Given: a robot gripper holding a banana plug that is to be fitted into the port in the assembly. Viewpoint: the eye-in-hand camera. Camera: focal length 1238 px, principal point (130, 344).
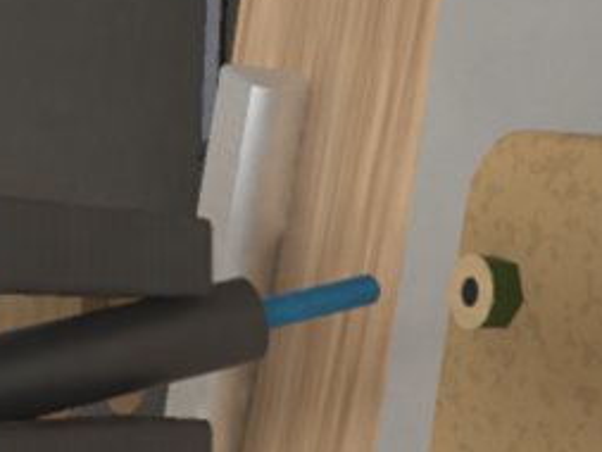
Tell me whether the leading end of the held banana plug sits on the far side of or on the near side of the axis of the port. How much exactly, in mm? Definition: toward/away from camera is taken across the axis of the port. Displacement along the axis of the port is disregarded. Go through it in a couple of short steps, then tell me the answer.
Tip at (374, 287), port at (469, 291)
Gap along the axis ≈ 17.6 mm
Pushed straight in, it lands at (491, 289)
Its miss has a component of 21.7 px to the near side
Scale that way ≈ 4.47 px/mm
Offset = 21.7 / 4.47 = 4.9 mm
Answer: near side, 4.9 mm
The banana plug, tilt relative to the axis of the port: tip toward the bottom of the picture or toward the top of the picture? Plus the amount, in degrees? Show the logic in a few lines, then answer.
Tip at (374, 287)
30 mm back along its center line: (159, 340)
If it were straight, that would be at (153, 284)
The difference has a component of 56.7 px toward the bottom of the picture
At about 8.39 px/mm, that's 56.7 / 8.39 = 6.8 mm
Its tail end leans asin(6.8 / 30) = 13° that way, so its tip points toward the top of the picture
Answer: up, 13°
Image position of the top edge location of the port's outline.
(470, 276)
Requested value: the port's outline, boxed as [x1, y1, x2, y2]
[460, 276, 479, 307]
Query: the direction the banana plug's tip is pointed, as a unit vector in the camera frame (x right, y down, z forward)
[0.92, -0.23, 0.32]
